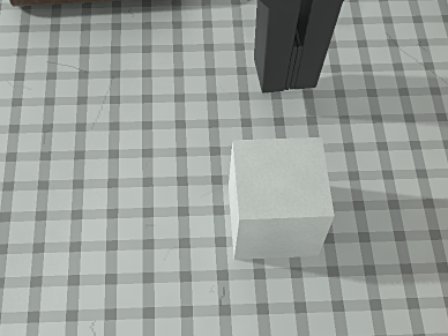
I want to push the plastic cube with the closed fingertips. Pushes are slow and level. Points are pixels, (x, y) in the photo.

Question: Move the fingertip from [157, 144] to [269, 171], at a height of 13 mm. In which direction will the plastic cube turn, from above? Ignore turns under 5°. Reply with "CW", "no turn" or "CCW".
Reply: CW
